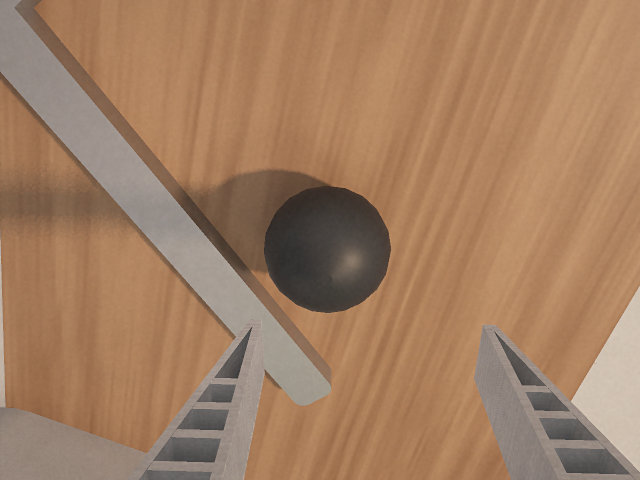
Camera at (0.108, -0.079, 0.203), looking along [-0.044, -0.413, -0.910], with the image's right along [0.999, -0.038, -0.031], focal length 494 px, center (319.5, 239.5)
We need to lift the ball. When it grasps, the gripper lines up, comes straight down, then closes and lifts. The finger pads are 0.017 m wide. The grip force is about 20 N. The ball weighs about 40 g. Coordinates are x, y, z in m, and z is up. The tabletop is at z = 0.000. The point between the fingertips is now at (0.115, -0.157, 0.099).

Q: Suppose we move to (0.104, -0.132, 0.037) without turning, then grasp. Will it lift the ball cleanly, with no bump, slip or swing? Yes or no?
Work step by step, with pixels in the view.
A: Open fingertips: (250, 179) and (407, 181)
Their height above the table: 0.037 m
Way in: clear.
Between the pads: nothing. They close 0.002 m to the side of it.
Answer: No

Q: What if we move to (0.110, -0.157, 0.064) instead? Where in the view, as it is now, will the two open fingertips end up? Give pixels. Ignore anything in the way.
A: (263, 281) and (434, 284)

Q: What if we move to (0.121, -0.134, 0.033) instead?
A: (299, 180) and (453, 182)

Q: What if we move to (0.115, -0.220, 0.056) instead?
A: (292, 410) and (433, 414)

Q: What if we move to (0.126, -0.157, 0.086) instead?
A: (309, 317) and (506, 321)

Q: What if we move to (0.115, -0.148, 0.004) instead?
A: (291, 190) and (421, 192)

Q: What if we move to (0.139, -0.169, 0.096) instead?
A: (358, 373) and (562, 378)

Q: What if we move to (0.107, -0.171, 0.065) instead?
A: (257, 319) and (422, 322)
